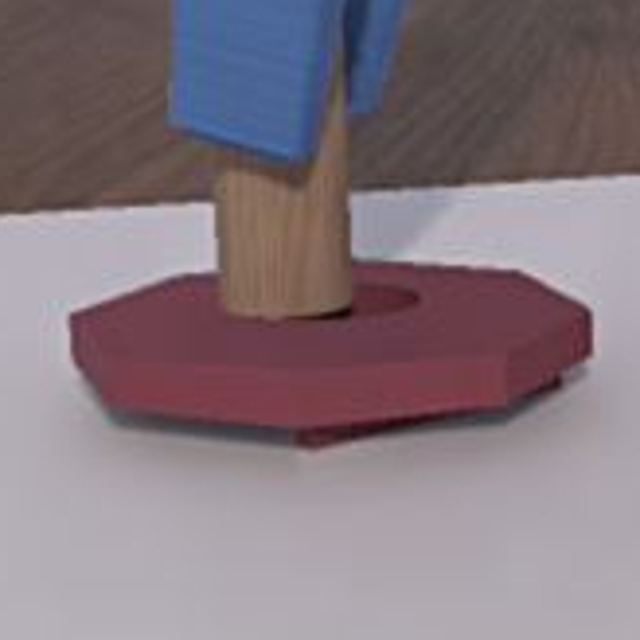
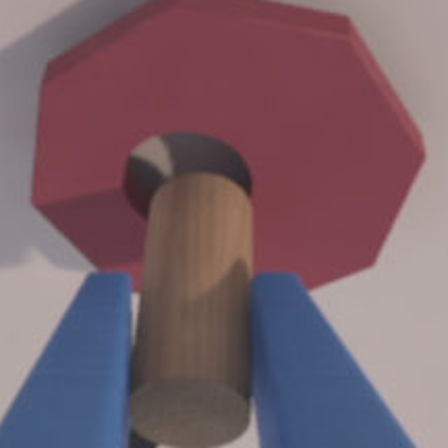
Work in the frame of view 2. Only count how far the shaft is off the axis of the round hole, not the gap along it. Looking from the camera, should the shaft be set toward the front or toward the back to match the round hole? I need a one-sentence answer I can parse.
It should be set toward the front.
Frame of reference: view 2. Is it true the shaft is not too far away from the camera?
No
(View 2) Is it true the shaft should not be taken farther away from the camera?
Yes
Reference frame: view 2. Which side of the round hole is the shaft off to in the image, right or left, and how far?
Right, 2.9 mm
